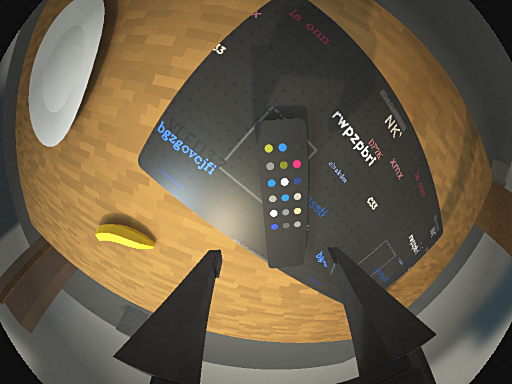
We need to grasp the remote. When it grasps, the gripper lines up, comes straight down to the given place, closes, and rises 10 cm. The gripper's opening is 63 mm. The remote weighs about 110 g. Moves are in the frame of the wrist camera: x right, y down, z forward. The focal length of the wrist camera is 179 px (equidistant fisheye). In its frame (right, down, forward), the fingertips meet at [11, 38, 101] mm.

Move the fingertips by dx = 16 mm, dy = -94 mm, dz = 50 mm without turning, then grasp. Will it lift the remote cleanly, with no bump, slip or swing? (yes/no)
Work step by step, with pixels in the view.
Open fingertips: [251, 128] and [320, 130]
Their height above the table: 10 mm
Way in: clear.
The fingers overlap it by 8 mm from their tips.
Width at the pads: 44 mm
Once gripped, the pads press on it head-on.
Weight: about 110 g
Center of mass: [284, 204], 76 mm horizontally from the middle of where it's gripped
The pads can hold that.
Answer: yes
